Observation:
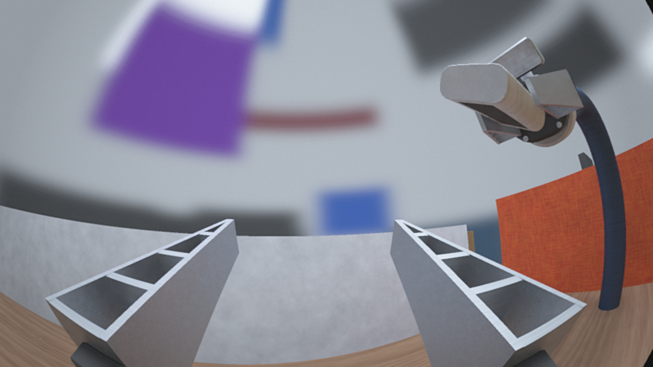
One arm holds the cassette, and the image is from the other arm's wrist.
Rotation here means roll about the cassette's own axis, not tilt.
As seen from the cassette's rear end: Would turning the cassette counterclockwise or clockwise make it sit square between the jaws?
clockwise
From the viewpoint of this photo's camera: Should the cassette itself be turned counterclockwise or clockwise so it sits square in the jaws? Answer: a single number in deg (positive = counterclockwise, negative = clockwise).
30
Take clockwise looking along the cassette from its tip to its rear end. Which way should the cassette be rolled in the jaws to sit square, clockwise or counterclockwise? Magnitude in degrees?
counterclockwise, 30 degrees
